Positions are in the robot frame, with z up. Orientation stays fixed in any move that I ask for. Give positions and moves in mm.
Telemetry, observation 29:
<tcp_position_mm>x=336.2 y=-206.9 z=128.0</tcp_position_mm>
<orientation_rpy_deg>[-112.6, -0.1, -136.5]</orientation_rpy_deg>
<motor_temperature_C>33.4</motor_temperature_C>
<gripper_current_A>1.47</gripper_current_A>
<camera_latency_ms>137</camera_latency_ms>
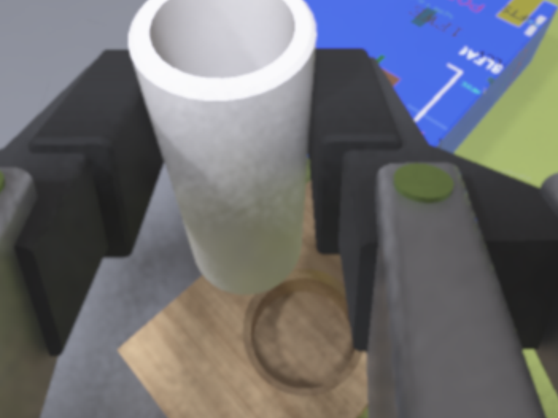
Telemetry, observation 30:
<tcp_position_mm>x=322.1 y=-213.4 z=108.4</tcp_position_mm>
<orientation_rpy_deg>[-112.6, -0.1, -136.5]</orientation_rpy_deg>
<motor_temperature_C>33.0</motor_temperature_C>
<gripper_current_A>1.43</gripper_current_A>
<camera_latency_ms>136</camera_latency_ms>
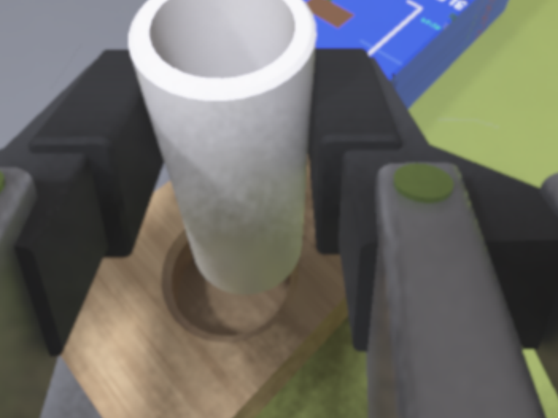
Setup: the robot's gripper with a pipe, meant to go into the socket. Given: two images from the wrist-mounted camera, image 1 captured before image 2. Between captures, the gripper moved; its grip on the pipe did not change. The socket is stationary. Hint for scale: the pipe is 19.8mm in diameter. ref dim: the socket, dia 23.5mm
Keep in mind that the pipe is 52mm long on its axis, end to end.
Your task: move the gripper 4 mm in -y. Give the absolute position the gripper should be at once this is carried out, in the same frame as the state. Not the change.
x=322.1 y=-217.4 z=108.4
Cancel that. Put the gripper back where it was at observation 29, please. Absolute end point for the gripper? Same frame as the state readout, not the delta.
x=336.2 y=-206.9 z=128.0
